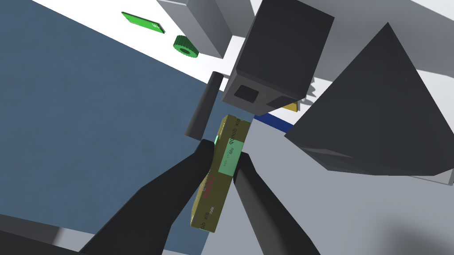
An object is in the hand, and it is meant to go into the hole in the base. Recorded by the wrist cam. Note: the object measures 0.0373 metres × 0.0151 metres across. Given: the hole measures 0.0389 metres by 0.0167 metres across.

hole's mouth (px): [248, 95]
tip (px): [235, 120]
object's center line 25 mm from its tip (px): [223, 155]
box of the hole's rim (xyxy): [233, 84, 266, 103]
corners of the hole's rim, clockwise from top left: [241, 84], [266, 94], [253, 103], [233, 95]
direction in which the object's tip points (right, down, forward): [0.32, -0.94, 0.08]
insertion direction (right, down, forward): [0.36, -0.93, 0.08]
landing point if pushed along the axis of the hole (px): [245, 93]
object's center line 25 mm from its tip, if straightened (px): [221, 154]
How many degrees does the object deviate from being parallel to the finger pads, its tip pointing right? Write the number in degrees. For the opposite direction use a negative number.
0
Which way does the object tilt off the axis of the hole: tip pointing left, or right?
left
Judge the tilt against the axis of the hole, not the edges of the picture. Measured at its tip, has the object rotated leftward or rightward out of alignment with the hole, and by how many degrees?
Leftward, 3°
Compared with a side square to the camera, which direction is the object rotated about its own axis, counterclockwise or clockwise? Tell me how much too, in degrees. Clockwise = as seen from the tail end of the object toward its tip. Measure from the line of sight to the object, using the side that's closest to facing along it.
6° clockwise
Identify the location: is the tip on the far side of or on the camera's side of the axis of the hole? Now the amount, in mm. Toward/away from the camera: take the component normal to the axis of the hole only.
Unclear from this view: somewhere between 4 mm to the camera's side and 9 mm to the far side. A closer look or another angle would help.
